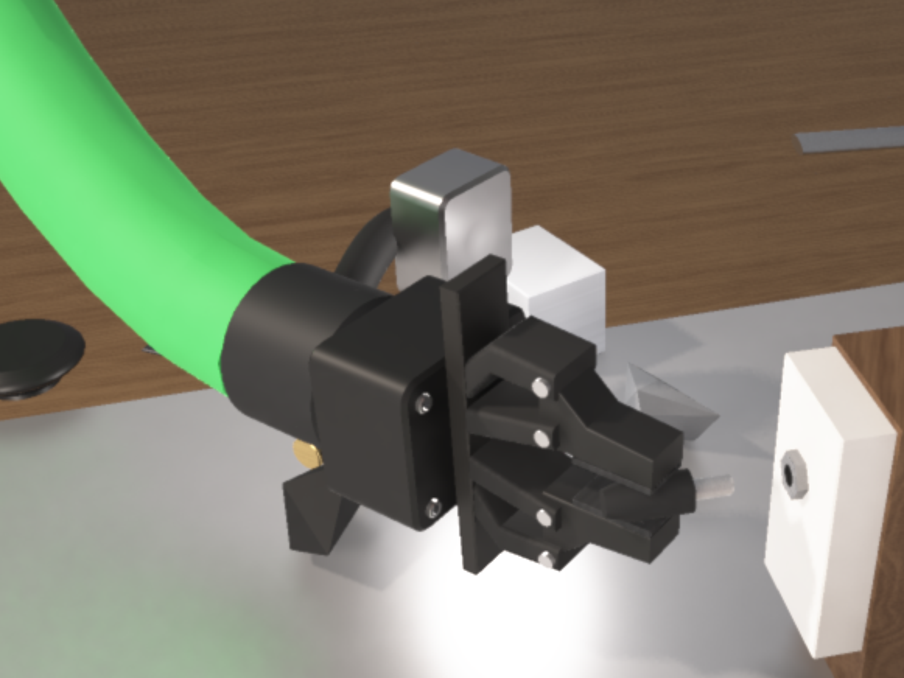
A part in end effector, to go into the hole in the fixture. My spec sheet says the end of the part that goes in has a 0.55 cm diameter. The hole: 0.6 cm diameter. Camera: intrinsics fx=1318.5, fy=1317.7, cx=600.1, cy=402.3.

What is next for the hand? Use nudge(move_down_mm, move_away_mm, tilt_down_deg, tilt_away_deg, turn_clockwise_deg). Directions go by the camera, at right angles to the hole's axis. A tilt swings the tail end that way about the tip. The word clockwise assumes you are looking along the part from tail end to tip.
nudge(0.0, 0.0, 0, 0, 0)
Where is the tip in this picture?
x=731, y=484
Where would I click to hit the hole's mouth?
x=788, y=475
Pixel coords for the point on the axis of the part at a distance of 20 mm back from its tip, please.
x=655, y=495
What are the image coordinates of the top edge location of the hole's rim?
x=786, y=463
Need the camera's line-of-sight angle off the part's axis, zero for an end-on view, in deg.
74
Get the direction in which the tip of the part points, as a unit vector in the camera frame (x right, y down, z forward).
[0.97, -0.13, 0.19]
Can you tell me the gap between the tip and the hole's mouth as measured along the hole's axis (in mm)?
15.1
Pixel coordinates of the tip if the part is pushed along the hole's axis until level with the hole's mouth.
x=788, y=475
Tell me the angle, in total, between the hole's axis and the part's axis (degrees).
0
